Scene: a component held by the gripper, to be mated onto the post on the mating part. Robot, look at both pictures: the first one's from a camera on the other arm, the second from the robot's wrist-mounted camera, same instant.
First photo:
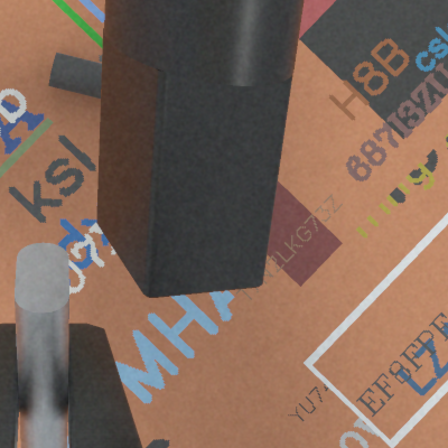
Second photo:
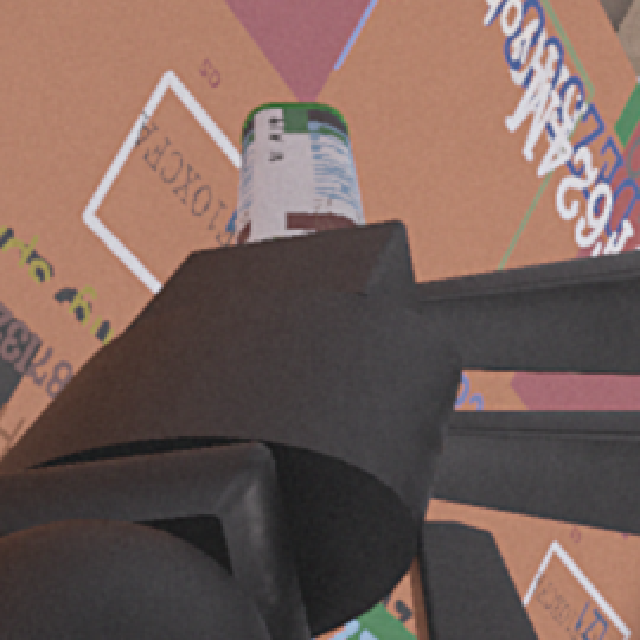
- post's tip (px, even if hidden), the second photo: (312, 447)

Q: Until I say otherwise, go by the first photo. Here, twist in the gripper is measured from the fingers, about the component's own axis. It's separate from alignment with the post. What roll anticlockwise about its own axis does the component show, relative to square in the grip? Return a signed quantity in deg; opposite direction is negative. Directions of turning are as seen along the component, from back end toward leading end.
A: 12.5
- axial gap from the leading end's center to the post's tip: 2.8 mm

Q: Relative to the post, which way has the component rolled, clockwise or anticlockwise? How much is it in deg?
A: 12.6 degrees anticlockwise

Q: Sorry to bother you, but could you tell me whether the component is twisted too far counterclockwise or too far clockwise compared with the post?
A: Counterclockwise

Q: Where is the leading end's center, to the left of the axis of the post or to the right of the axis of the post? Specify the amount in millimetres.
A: 16.1 mm right

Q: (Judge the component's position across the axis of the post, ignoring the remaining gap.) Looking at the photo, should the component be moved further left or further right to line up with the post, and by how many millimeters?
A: Further left, 16.1 mm
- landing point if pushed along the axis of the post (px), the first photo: (171, 270)
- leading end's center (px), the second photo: (307, 304)

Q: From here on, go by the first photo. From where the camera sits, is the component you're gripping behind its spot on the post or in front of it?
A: Behind

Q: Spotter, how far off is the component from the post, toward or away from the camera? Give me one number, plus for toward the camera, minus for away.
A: -2.3 mm
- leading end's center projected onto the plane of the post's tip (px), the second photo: (306, 296)

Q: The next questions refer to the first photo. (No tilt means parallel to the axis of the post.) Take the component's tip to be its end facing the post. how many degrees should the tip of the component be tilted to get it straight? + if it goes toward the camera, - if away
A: -10.5°

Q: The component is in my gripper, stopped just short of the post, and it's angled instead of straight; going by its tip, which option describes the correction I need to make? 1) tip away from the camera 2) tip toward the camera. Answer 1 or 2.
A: 1
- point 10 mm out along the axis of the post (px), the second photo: (315, 485)
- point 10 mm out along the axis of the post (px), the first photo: (41, 207)
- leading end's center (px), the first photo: (173, 252)
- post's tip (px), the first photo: (42, 276)
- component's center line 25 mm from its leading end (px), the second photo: (259, 389)
